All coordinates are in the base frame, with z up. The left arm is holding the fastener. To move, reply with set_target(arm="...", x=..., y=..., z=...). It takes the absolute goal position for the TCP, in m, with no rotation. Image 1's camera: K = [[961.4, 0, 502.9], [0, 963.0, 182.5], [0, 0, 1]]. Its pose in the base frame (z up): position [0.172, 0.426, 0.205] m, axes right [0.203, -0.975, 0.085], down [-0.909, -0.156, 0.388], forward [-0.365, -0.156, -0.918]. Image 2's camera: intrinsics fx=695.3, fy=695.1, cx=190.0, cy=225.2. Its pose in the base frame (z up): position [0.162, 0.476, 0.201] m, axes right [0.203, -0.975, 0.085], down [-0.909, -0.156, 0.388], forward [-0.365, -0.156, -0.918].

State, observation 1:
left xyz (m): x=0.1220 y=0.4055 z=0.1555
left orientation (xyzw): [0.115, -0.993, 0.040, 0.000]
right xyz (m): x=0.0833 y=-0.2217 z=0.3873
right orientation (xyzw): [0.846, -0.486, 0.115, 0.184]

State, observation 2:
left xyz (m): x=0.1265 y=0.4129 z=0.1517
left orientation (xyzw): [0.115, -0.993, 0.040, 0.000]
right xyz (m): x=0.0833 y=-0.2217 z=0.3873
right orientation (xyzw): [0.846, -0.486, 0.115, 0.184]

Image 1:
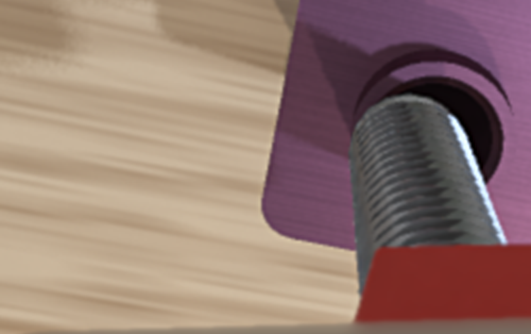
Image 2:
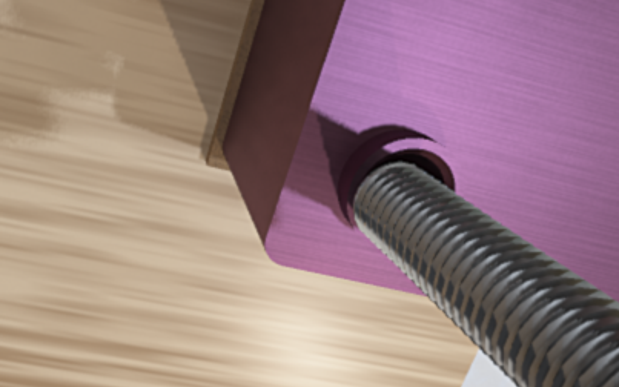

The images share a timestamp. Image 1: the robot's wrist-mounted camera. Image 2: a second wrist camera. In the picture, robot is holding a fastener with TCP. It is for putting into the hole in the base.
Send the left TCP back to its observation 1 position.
set_target(arm="left", x=0.1220, y=0.4055, z=0.1555)
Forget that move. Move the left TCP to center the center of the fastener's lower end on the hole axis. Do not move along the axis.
set_target(arm="left", x=0.1272, y=0.4092, z=0.1517)
